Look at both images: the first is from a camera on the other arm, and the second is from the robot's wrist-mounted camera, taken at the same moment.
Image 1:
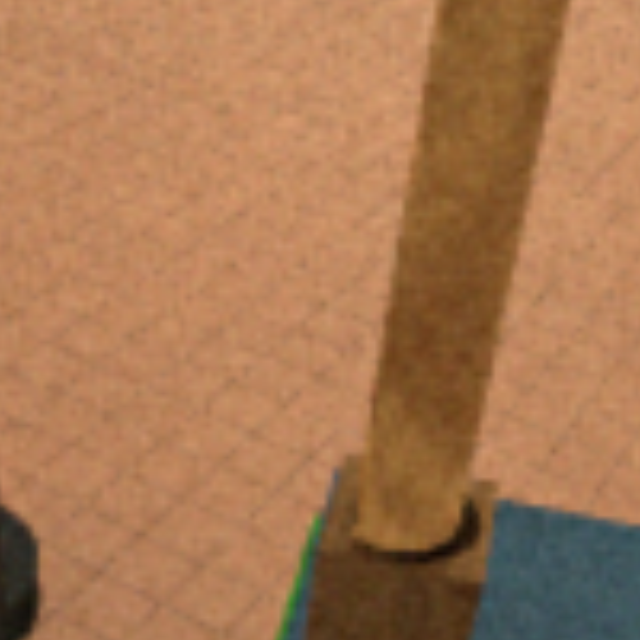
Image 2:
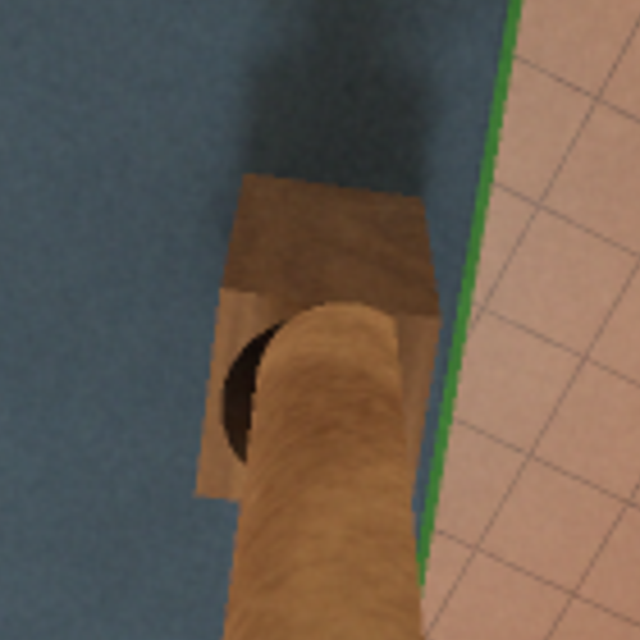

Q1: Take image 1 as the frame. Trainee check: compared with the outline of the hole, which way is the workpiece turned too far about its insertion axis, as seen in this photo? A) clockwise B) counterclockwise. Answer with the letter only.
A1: B
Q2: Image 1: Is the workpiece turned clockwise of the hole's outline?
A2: No.
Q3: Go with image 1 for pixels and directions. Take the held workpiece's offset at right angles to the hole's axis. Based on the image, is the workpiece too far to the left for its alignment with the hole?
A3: Yes
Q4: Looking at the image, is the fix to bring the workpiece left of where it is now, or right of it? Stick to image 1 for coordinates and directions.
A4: The fix is to bring it right.
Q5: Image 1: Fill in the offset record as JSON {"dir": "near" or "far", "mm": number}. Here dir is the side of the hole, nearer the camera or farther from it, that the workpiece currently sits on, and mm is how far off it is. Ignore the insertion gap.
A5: {"dir": "near", "mm": 3}
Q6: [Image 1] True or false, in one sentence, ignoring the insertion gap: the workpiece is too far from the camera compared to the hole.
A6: False, it is not too far from the camera.
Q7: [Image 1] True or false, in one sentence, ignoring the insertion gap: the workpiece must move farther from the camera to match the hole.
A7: True, it must move farther from the camera.
